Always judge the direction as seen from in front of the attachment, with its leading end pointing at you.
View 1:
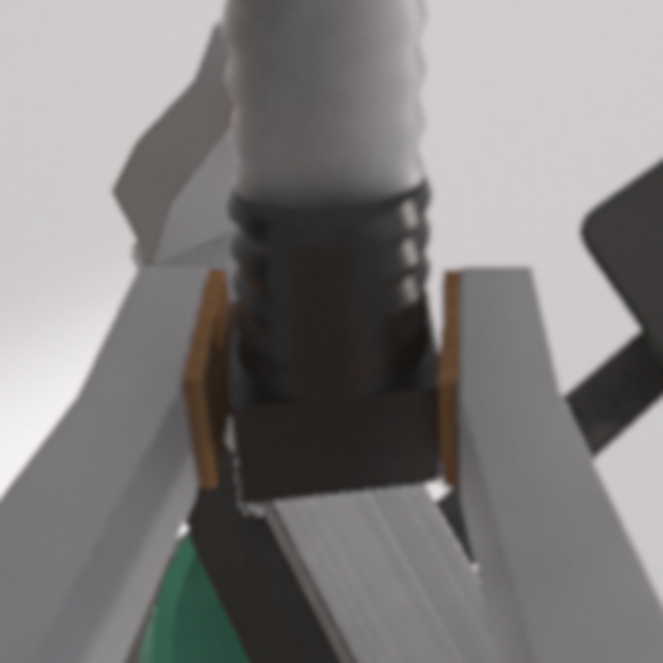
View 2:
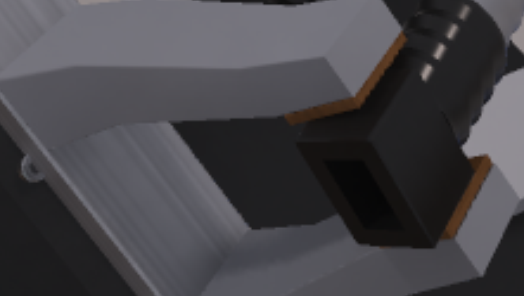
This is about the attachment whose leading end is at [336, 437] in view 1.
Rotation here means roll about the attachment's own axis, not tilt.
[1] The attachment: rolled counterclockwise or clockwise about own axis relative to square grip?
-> clockwise
